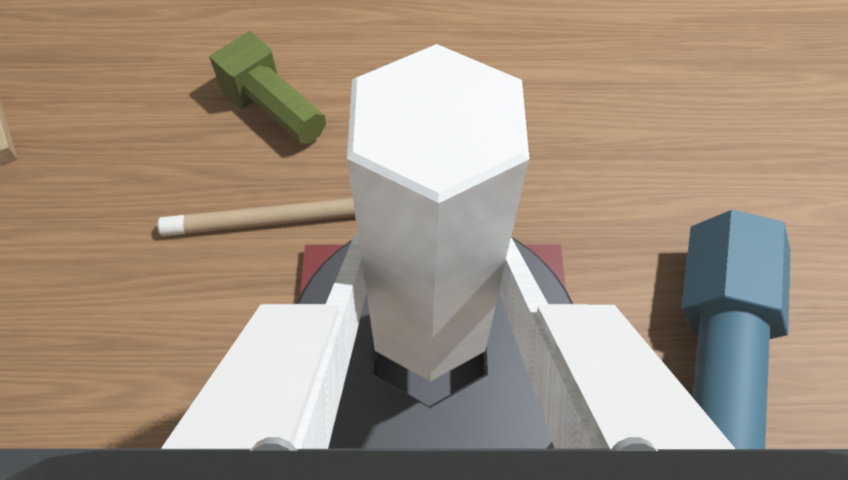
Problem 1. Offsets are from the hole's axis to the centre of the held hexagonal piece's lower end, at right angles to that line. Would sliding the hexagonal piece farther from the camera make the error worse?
No
